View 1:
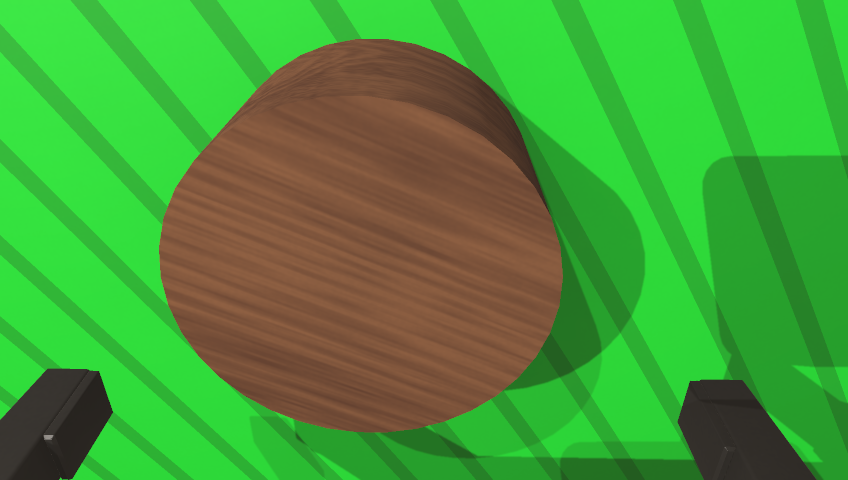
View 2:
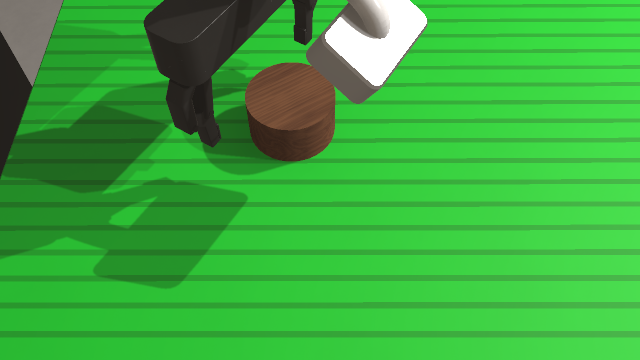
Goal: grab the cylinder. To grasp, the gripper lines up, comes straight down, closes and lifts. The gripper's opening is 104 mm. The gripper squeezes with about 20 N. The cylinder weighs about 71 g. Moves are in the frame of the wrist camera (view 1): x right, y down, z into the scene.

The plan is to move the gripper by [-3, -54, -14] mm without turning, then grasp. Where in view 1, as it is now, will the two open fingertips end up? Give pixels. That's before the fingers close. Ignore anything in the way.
[44, 71] and [705, 80]

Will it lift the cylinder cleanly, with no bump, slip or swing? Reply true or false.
false
